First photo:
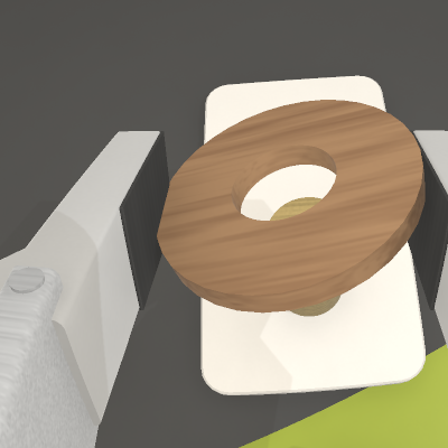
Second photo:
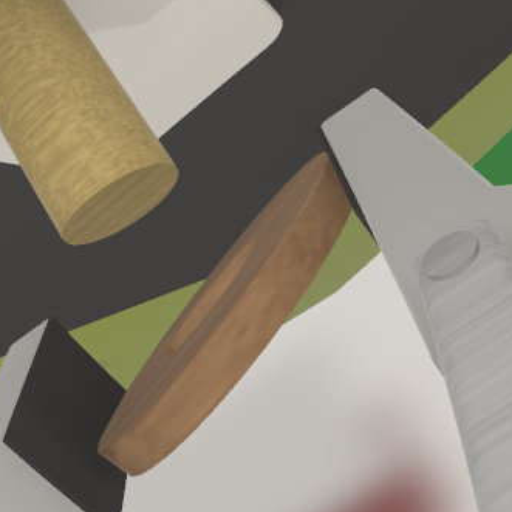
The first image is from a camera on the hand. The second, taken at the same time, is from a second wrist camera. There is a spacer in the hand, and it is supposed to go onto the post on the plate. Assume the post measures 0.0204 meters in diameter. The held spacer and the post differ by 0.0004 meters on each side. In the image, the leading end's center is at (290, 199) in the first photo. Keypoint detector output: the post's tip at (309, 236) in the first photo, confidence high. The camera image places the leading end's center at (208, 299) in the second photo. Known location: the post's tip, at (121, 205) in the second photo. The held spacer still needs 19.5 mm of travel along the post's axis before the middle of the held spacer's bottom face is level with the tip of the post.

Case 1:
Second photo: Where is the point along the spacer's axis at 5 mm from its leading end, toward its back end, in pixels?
(236, 320)
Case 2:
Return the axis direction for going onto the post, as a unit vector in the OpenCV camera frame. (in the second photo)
[-0.54, -0.81, 0.23]
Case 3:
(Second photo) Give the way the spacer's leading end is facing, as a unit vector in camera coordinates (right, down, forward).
[-0.79, -0.61, -0.06]
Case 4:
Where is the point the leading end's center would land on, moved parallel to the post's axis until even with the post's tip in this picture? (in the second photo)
(139, 191)
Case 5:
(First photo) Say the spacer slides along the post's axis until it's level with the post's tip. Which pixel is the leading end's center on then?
(293, 236)
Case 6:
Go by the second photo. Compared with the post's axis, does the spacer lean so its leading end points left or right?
left
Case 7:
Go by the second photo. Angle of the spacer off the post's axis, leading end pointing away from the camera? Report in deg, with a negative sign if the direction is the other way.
-15
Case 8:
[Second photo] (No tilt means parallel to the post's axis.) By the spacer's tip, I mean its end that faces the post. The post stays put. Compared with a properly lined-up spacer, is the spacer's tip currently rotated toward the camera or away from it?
The tip is rotated 15° toward the camera.
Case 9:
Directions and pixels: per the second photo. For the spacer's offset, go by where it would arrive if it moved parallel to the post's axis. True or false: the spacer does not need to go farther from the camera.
False
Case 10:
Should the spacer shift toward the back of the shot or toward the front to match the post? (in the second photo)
Toward the back
